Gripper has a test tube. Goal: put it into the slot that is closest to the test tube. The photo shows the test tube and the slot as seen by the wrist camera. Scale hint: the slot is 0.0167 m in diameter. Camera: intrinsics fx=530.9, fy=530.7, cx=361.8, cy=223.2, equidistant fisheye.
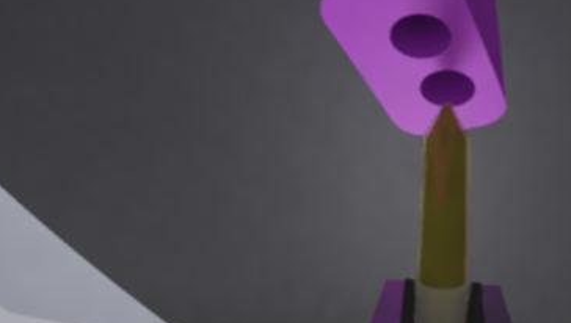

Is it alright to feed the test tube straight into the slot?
Yes. It's lined up and straight, so slide it straight in.
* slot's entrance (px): (447, 89)
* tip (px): (446, 106)
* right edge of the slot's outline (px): (475, 89)
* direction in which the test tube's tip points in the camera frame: [0.10, -0.89, 0.45]
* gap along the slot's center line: 5.9 mm
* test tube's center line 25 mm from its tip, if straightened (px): (445, 178)
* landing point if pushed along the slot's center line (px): (447, 91)
